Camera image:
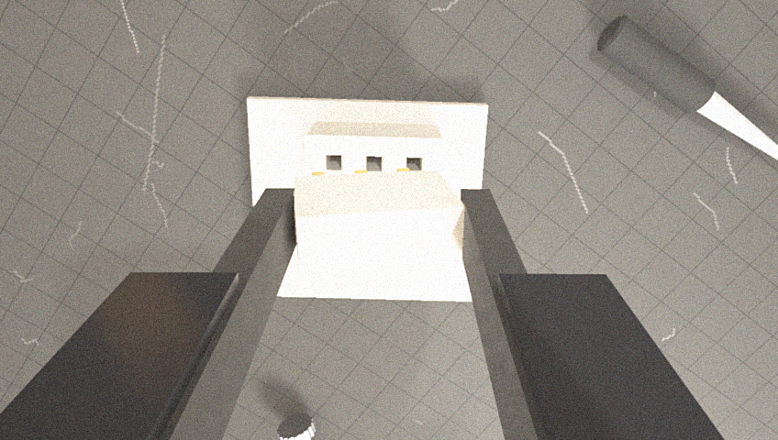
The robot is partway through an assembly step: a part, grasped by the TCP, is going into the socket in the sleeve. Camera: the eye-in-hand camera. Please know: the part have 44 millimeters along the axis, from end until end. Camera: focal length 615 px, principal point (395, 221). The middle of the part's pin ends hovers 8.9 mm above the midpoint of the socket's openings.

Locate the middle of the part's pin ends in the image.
(360, 175)

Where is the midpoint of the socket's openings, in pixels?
(373, 164)

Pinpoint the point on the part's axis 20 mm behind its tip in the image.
(368, 200)

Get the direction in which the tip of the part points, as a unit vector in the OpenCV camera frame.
[-0.16, -0.38, 0.91]

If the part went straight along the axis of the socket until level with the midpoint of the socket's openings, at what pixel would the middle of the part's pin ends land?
(361, 166)

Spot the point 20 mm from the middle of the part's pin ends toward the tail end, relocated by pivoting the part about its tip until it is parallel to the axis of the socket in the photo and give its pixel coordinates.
(355, 198)

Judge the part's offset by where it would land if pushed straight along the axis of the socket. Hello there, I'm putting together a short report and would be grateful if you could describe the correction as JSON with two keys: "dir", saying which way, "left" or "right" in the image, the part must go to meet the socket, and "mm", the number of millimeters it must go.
{"dir": "right", "mm": 3.4}

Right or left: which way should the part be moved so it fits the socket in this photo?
right

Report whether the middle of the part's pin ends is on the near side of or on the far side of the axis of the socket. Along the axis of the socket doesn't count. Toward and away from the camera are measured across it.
far side

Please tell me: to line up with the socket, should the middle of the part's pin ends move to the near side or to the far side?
near side

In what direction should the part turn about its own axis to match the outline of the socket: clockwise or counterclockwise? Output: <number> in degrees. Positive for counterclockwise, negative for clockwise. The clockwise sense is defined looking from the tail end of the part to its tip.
-1

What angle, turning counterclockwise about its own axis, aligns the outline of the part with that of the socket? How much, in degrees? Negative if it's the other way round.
-1

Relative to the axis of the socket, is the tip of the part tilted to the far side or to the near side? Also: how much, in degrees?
0°

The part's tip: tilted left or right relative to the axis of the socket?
left
